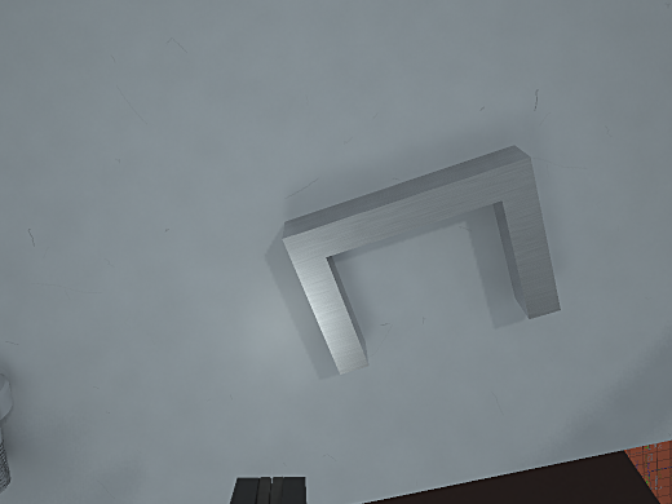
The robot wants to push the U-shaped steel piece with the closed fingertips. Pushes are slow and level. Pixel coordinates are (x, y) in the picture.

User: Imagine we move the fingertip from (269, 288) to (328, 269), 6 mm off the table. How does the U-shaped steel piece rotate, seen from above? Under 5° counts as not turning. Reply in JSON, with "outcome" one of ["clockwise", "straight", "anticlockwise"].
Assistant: {"outcome": "straight"}
